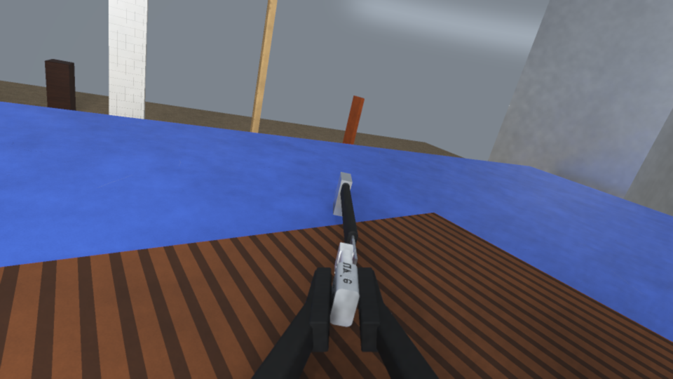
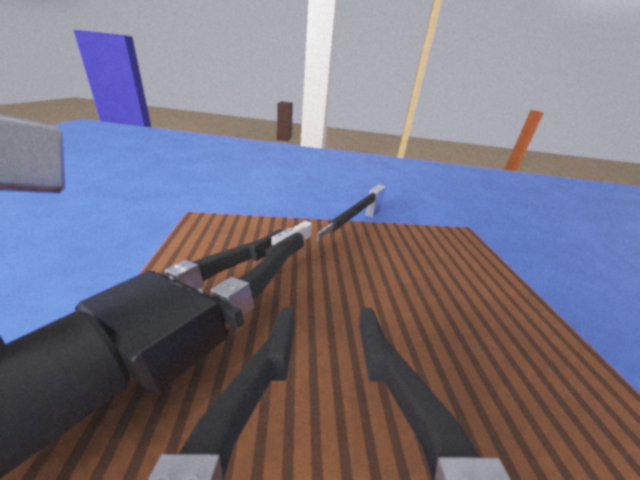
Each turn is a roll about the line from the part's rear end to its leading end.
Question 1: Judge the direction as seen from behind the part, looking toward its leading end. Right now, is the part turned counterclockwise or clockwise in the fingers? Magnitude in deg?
13° clockwise

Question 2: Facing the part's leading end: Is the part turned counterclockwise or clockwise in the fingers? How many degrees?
13° counterclockwise

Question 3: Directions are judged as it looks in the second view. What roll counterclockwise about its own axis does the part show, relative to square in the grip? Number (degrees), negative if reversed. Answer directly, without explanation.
-13

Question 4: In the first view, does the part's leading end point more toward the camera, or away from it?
away
